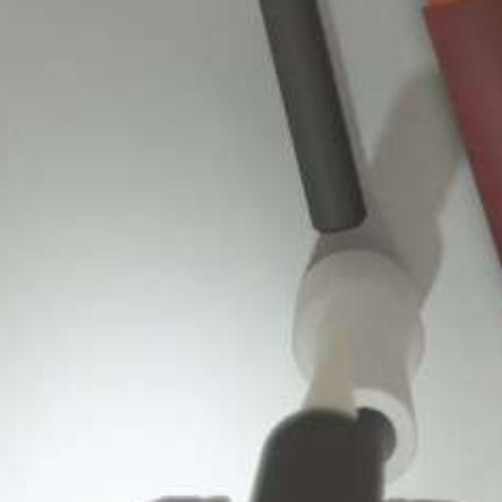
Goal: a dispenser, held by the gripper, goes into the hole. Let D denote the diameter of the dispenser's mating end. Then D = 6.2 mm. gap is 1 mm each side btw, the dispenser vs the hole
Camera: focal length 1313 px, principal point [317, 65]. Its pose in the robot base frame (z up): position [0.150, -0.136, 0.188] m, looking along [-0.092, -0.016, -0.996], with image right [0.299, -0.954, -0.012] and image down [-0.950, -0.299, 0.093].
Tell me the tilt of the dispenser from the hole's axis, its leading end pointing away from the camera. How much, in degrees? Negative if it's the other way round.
-1
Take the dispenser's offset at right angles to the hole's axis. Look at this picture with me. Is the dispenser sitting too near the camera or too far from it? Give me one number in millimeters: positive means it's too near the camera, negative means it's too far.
+23.3 mm
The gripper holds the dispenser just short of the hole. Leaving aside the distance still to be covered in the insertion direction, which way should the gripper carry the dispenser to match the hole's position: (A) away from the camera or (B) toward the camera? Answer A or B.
A
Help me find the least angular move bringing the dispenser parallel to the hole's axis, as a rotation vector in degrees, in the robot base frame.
[2, 1, 0]
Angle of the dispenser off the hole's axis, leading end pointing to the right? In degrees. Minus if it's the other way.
2
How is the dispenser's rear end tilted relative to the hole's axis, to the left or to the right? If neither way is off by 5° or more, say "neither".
neither
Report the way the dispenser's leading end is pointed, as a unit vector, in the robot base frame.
[0.02, -0.04, -1.00]
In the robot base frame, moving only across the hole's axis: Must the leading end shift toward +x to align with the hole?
No
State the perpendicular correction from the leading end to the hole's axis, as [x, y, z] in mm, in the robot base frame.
[-21.1, -10.1, 0.0]
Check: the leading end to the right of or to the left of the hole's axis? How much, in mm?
Left, 2.3 mm
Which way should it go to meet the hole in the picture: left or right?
Right
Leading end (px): [338, 333]
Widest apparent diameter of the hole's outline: 66 px
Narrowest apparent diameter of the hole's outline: 63 px
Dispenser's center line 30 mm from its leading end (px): [323, 454]
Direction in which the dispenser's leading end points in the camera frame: [0.05, -0.10, 0.99]
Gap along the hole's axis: 32.2 mm
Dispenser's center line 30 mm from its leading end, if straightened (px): [339, 451]
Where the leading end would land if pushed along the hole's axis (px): [337, 255]
